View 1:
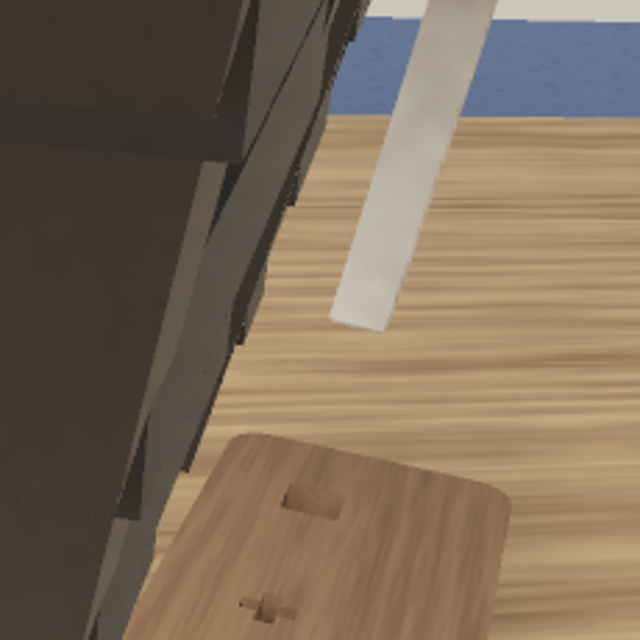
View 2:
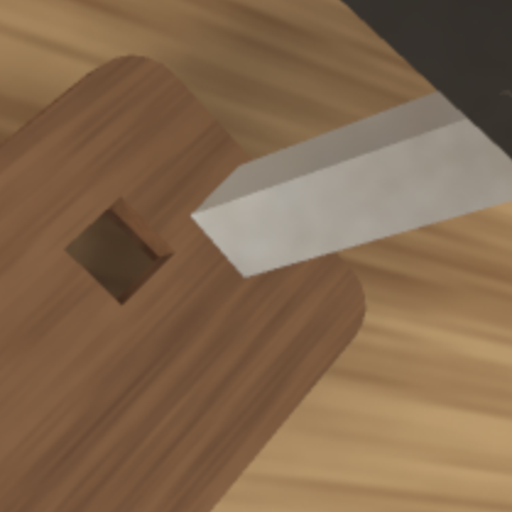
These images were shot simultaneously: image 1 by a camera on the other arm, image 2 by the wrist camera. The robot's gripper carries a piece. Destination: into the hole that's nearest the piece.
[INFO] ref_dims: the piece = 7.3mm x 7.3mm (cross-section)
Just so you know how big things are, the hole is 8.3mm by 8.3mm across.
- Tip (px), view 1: (358, 323)
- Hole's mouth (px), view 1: (313, 501)
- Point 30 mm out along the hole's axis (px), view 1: (363, 301)
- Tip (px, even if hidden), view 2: (238, 222)
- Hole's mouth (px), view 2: (121, 250)
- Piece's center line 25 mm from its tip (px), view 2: (434, 157)
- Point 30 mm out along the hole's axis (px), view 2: (256, 211)
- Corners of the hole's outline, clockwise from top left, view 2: (63, 249), (121, 196), (176, 252), (122, 305)
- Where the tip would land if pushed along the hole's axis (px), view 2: (118, 256)
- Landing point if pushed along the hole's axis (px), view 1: (314, 503)

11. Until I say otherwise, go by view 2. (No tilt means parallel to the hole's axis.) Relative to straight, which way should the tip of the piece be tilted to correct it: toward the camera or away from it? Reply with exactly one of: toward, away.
away

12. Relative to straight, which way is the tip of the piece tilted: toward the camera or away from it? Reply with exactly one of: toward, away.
toward

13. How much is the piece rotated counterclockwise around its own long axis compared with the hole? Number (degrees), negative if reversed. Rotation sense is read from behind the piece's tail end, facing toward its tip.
-1

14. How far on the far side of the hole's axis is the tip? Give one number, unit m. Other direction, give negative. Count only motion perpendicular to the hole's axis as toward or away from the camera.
-0.0005

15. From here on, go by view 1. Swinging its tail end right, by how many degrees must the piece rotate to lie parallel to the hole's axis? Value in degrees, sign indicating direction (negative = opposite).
-4

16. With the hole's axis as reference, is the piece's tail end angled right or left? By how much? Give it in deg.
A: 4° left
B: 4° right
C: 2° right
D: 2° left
B
